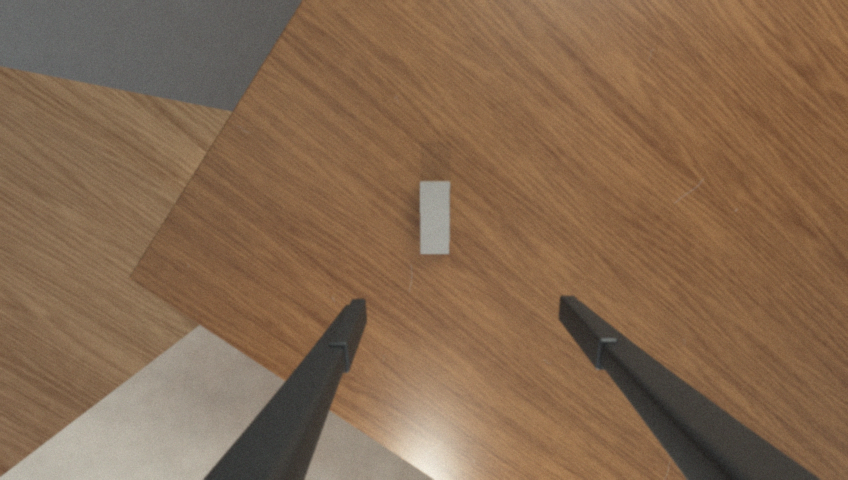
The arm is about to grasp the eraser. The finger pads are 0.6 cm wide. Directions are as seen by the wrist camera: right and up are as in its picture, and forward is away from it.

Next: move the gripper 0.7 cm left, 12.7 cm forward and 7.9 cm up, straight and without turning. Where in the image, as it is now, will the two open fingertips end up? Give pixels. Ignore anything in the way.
[386, 160] and [479, 158]

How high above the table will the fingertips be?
2.7 cm

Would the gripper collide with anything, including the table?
No.
